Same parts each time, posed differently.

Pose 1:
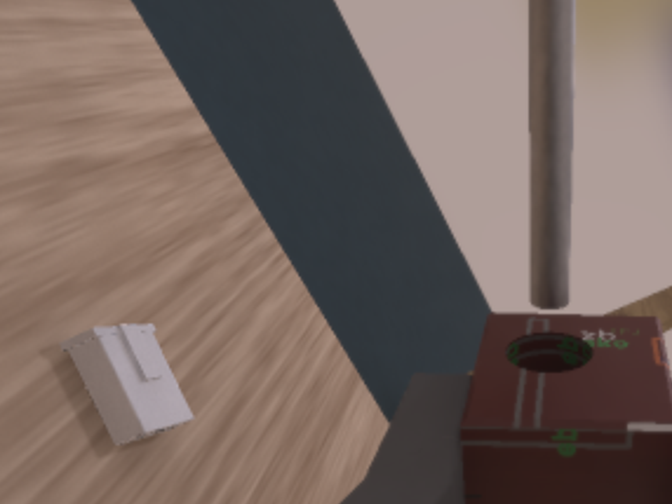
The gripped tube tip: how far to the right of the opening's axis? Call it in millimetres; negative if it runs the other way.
0
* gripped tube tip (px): (549,301)
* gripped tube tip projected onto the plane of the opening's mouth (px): (549,351)

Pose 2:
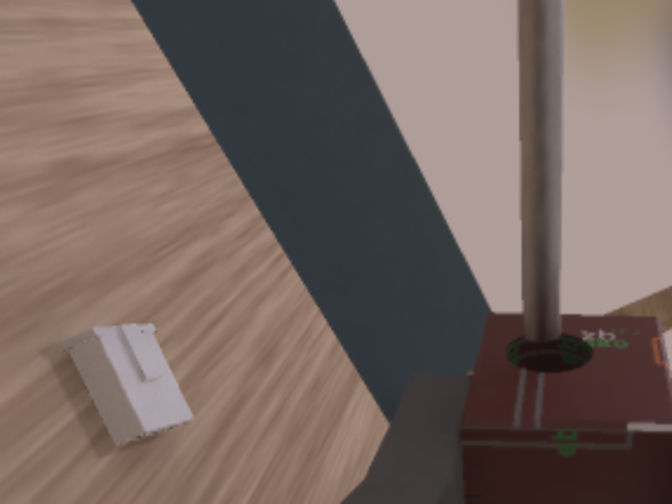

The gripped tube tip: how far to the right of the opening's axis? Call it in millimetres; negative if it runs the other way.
-1
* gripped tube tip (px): (541,333)
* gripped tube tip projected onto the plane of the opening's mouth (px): (541,344)

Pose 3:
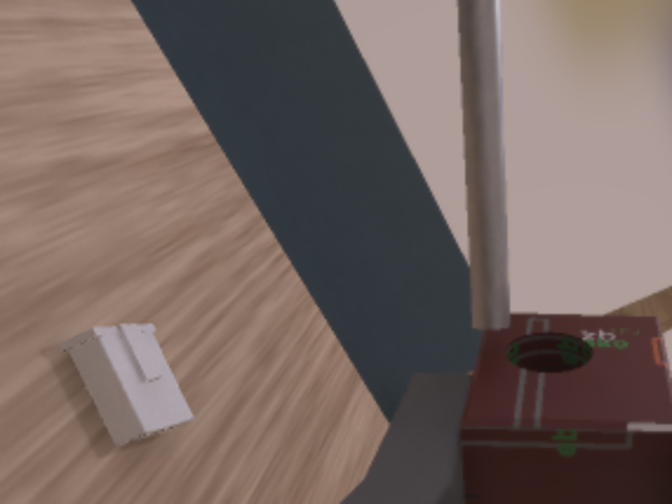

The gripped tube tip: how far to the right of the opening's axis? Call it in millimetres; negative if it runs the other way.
-8
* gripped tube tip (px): (491,326)
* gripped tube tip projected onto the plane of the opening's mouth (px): (492,348)

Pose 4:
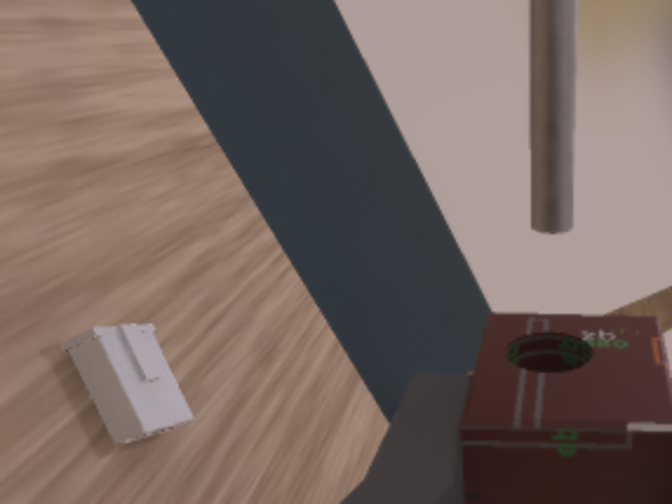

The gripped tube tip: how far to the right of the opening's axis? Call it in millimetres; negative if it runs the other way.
0
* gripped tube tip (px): (551,226)
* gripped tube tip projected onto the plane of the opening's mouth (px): (550,357)

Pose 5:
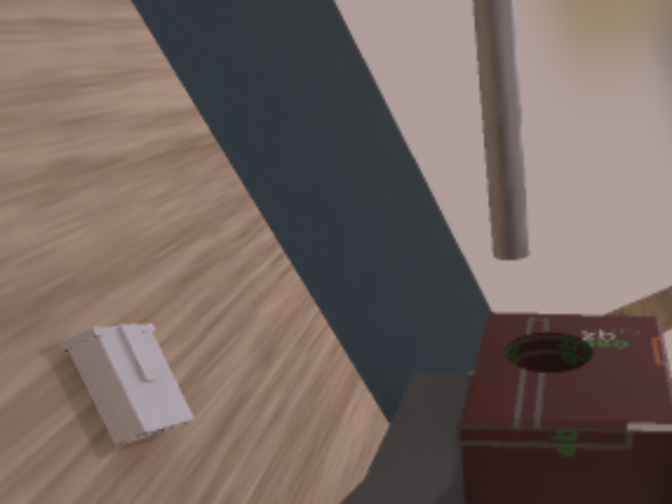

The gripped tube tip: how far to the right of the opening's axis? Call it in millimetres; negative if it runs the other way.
-6
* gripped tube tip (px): (511,254)
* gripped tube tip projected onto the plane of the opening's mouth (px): (512,316)

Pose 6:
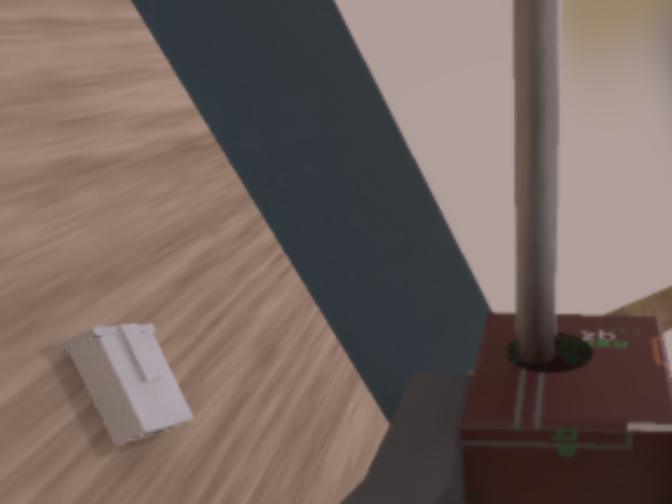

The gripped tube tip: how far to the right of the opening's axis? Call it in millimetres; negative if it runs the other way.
-2
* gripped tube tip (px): (535,354)
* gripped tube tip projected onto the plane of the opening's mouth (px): (535,355)

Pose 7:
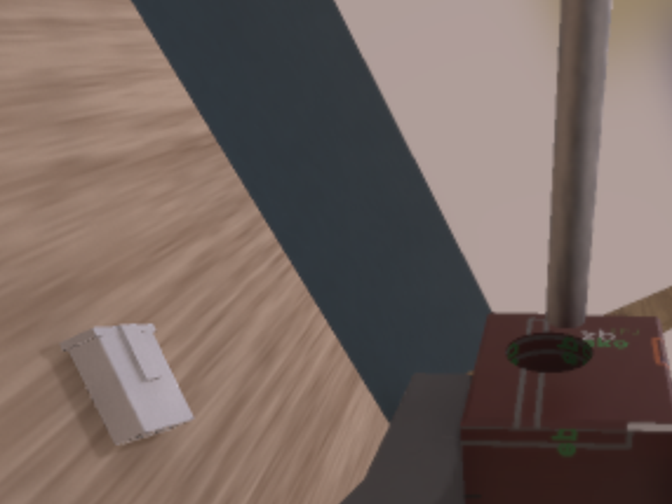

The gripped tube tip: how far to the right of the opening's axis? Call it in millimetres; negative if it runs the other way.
2
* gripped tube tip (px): (565,318)
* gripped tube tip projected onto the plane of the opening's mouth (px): (564,363)
